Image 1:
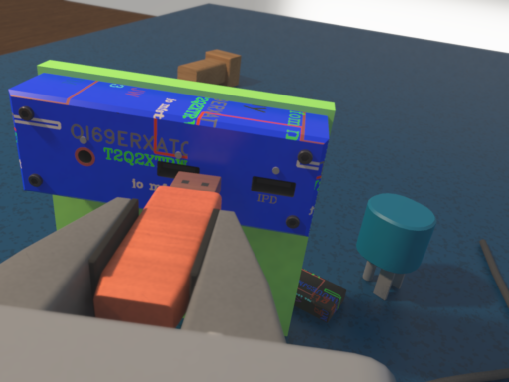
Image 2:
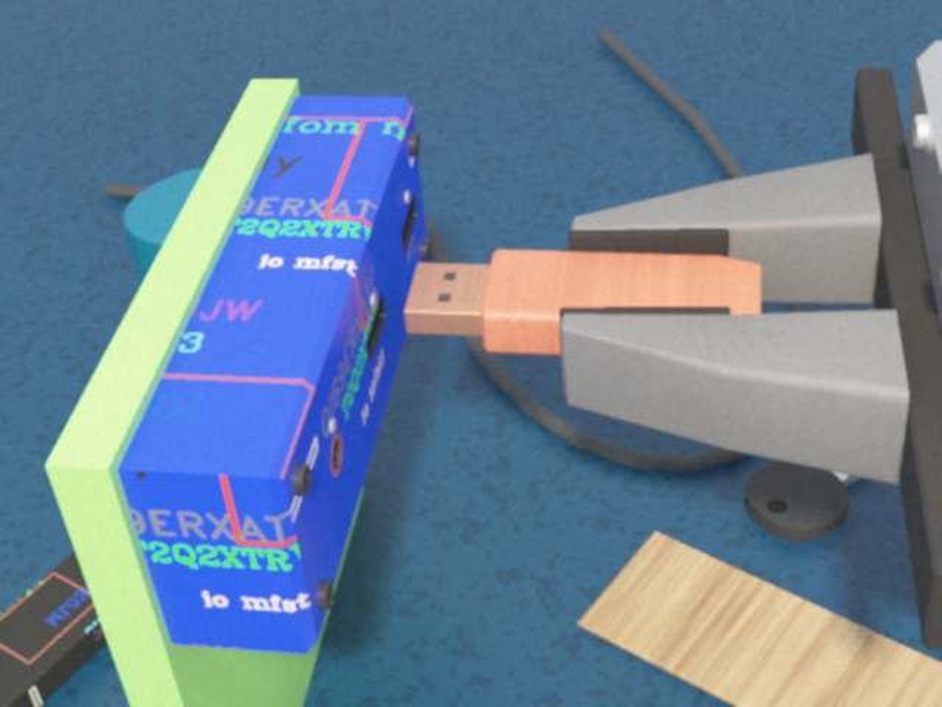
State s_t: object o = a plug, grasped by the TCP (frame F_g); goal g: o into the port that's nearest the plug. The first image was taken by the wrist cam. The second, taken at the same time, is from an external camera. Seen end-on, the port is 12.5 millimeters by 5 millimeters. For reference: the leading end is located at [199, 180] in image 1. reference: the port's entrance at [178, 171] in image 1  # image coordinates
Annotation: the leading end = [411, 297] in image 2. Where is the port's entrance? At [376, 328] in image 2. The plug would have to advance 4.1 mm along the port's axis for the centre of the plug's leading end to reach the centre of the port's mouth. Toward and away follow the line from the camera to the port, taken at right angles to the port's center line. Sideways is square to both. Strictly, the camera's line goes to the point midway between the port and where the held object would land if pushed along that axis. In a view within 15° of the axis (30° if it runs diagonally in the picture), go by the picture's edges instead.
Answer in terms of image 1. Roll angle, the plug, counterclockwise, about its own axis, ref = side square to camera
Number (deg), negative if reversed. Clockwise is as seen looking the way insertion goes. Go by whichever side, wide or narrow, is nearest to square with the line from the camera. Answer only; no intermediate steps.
21
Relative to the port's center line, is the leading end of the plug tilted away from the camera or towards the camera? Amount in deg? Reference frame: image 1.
0°
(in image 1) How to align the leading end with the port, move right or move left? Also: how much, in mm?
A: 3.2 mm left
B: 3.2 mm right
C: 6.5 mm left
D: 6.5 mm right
C
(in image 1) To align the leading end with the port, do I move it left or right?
Left
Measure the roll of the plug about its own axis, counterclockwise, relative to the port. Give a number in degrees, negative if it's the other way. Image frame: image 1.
2
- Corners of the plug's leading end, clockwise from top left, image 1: [178, 170], [221, 176], [220, 190], [178, 185]
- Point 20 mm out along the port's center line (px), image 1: [156, 206]
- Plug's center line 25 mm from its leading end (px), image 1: [175, 230]
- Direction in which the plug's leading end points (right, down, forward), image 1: [0.12, -0.47, 0.87]
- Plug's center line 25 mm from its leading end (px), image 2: [574, 302]
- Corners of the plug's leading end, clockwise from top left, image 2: [416, 261], [419, 284], [406, 334], [403, 311]
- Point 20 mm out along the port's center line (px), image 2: [508, 333]
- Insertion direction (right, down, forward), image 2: [-0.99, -0.04, 0.16]
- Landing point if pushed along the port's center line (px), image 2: [385, 296]
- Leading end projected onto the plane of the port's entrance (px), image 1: [203, 174]
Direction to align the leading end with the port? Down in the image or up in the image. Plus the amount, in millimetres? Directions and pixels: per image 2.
4.8 mm down
